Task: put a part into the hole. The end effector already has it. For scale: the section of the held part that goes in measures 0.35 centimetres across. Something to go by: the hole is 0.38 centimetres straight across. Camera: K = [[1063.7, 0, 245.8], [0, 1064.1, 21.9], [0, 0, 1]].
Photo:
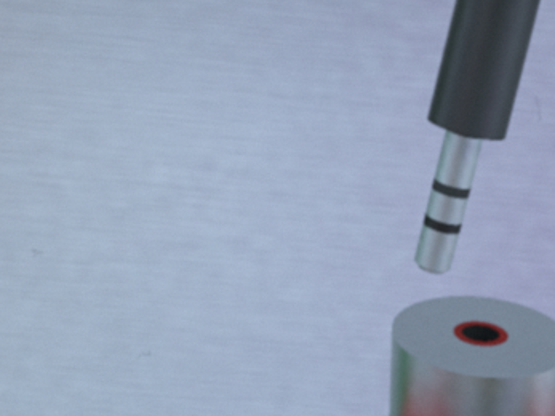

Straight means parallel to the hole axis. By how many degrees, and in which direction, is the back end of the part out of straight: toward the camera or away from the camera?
4°, away from the camera
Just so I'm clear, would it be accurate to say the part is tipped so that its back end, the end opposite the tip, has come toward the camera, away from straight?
No
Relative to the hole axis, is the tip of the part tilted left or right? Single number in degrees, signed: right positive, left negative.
-11
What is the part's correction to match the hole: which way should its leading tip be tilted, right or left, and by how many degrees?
Right, 11 degrees
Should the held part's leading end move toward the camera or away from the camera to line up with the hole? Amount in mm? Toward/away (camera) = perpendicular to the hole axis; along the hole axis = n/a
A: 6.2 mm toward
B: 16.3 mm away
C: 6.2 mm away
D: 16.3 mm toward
C
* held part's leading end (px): x=431, y=268
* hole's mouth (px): x=480, y=333
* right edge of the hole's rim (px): x=500, y=335
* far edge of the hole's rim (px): x=480, y=325
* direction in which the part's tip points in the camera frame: [-0.21, 0.97, 0.15]
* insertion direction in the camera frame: [0.00, 0.98, 0.17]
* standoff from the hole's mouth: 9.0 mm
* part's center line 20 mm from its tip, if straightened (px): x=438, y=61
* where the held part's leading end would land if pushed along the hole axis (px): x=427, y=357
